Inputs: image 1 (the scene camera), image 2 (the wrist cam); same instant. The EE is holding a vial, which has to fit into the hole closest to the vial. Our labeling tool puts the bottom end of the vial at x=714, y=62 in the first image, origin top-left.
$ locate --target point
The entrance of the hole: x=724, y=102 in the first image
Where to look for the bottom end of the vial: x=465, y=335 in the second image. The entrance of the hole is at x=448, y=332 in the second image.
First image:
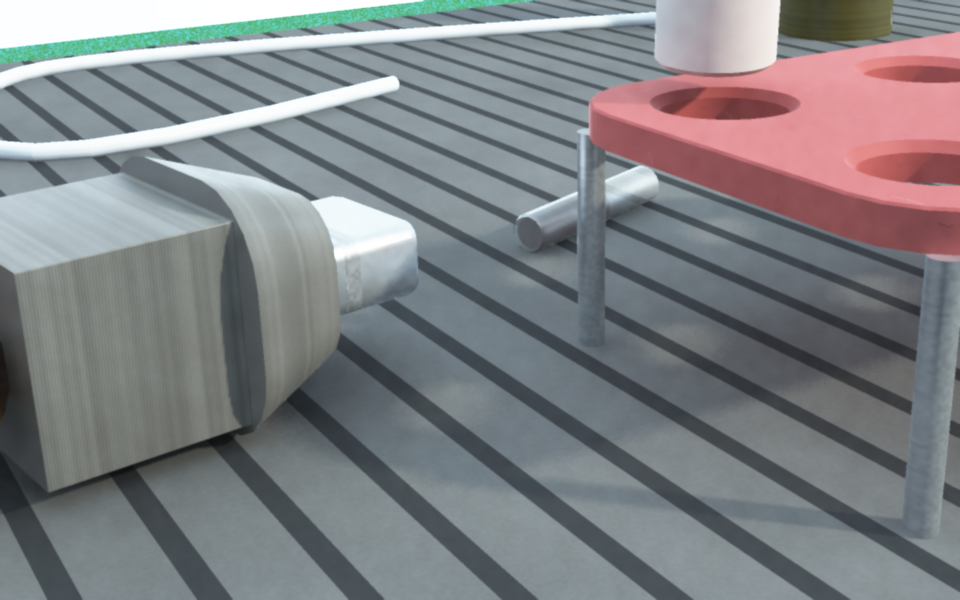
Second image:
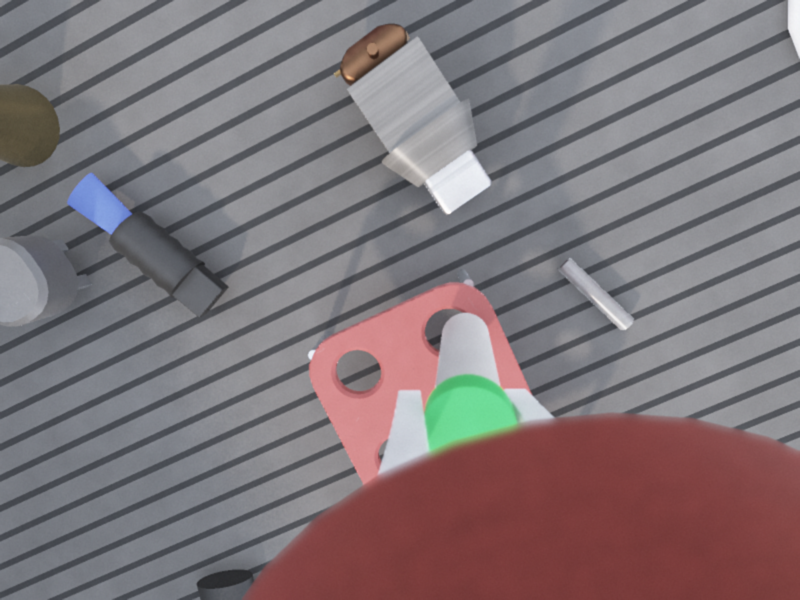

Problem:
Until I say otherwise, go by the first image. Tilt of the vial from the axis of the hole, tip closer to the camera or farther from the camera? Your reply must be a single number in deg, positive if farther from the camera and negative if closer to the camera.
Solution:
4
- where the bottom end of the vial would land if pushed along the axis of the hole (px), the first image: x=713, y=93
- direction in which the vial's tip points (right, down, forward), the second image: [0.11, -0.18, 0.98]
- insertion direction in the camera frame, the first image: [0.03, 0.94, 0.35]
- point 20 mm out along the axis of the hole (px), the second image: x=451, y=343
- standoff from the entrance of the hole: 5.4 mm
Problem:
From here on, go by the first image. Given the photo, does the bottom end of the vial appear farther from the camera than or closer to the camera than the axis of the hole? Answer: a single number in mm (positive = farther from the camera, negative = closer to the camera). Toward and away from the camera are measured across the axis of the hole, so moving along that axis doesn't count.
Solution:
6.9
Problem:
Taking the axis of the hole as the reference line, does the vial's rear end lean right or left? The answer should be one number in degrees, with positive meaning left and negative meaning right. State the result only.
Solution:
-1
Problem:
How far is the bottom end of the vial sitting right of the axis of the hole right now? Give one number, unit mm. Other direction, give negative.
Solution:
-1.9
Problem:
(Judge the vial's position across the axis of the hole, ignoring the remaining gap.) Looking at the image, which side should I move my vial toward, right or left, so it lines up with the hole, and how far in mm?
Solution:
Right, 1.9 mm
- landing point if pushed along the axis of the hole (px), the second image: x=464, y=332
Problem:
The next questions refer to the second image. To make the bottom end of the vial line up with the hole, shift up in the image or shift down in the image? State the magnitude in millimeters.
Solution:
down, 0.2 mm
